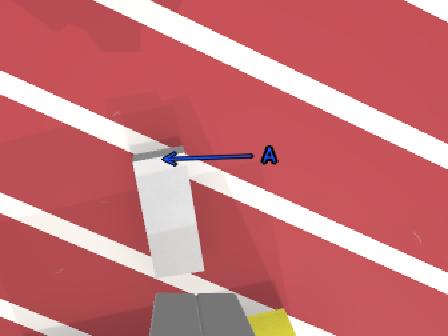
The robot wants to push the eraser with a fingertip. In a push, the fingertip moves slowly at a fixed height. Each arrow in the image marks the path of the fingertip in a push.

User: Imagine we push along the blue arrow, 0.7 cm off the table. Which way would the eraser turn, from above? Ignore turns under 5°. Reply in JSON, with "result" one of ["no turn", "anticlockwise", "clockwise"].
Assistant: {"result": "anticlockwise"}
